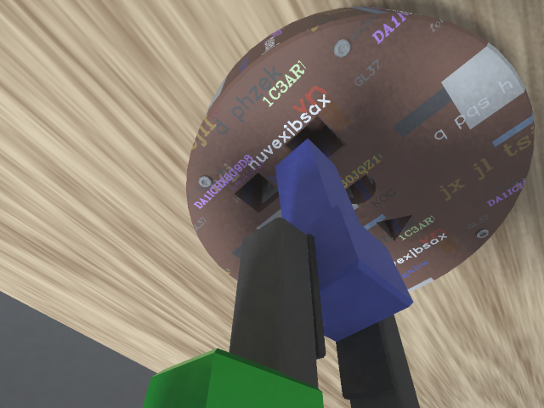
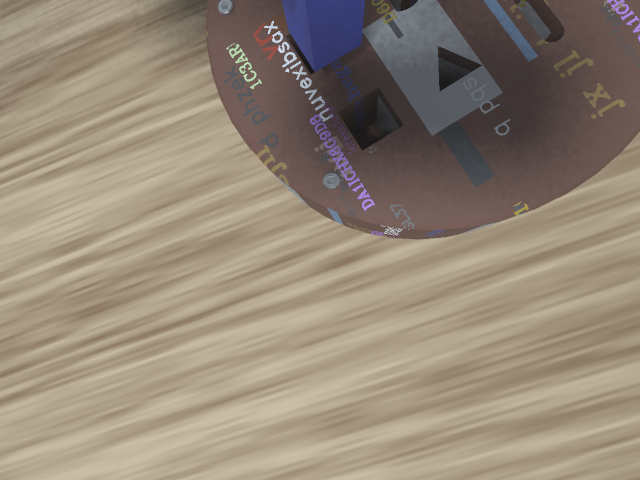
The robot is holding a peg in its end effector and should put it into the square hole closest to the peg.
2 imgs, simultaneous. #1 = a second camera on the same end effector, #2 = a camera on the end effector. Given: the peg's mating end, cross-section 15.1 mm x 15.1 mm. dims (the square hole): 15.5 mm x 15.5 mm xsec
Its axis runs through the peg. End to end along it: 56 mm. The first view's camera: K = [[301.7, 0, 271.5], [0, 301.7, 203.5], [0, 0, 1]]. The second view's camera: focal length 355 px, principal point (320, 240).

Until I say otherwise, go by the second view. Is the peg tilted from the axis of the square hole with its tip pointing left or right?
Left

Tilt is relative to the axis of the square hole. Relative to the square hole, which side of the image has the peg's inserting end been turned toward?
Left

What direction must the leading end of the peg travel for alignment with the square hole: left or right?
Left

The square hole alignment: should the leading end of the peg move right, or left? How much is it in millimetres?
1.5 mm left

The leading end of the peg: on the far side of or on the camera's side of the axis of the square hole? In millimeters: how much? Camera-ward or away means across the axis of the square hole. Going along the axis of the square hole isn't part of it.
5.6 mm to the camera's side

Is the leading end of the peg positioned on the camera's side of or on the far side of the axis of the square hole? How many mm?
5.6 mm to the camera's side

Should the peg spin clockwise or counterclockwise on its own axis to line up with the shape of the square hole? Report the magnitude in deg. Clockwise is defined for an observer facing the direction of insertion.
0°
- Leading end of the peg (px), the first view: (305, 165)
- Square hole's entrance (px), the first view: (315, 145)
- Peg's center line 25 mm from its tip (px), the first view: (318, 211)
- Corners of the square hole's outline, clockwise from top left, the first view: (285, 145), (318, 116), (344, 145), (312, 171)
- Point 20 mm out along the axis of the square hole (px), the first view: (324, 172)
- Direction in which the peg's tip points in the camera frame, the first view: [-0.06, -0.63, 0.77]
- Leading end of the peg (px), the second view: (324, 37)
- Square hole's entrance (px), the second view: (319, 39)
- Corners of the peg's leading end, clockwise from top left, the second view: (288, 29), (333, 3), (361, 44), (314, 72)
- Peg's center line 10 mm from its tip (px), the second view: (322, 10)
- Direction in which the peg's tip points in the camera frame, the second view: [0.06, 0.11, 0.99]
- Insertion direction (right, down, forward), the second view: [0.13, 0.08, 0.99]
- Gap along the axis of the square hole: 8.6 mm
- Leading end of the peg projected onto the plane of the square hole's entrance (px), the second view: (327, 55)
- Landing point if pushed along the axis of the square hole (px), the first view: (302, 154)
